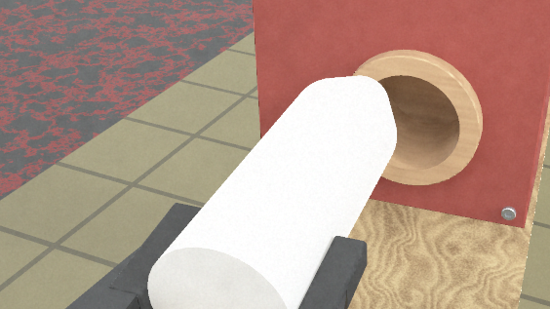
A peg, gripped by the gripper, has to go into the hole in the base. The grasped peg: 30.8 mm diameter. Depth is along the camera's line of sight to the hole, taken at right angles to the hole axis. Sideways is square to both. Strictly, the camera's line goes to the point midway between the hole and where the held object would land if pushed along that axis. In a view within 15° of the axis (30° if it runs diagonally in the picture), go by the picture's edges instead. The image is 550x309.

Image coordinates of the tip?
(363, 99)
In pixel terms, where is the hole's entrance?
(407, 124)
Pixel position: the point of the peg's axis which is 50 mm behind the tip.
(302, 188)
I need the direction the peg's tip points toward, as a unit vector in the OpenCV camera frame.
[0.26, -0.52, 0.81]
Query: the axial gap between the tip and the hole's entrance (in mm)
0.2 mm
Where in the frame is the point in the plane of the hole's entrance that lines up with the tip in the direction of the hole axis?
(363, 99)
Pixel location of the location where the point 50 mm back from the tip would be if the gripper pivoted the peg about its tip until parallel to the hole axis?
(302, 188)
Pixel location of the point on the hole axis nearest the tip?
(407, 124)
